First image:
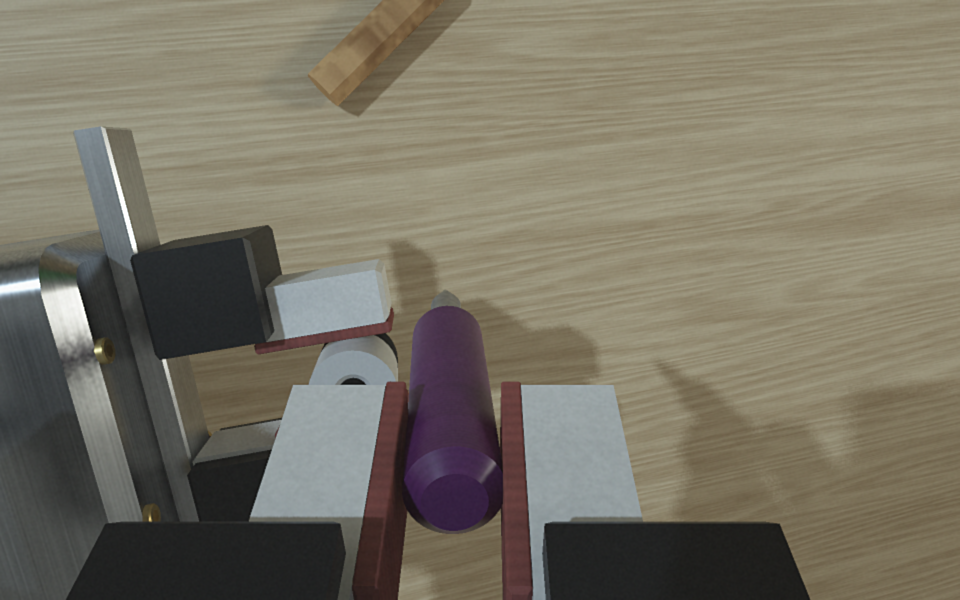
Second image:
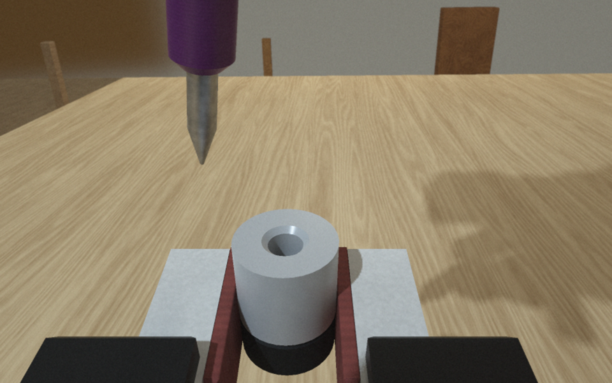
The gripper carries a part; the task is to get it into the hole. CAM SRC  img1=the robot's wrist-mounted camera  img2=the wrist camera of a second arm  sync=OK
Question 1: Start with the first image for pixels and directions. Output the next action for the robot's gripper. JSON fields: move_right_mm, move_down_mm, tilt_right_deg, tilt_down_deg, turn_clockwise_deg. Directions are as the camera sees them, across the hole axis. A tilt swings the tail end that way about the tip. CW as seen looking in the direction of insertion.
{"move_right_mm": -18.1, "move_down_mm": 20.3, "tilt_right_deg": 3, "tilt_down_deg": -9, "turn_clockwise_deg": 0}
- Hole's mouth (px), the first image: [353, 393]
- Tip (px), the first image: [445, 291]
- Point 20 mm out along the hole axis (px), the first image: [345, 432]
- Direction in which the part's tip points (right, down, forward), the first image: [-0.07, -0.35, 0.94]
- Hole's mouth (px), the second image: [285, 240]
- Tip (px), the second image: [202, 163]
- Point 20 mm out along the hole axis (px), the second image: [281, 126]
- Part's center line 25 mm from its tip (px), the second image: [202, 38]
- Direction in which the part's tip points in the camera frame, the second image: [-0.14, 0.79, 0.60]
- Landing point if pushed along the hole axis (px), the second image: [203, 173]
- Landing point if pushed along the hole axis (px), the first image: [444, 289]
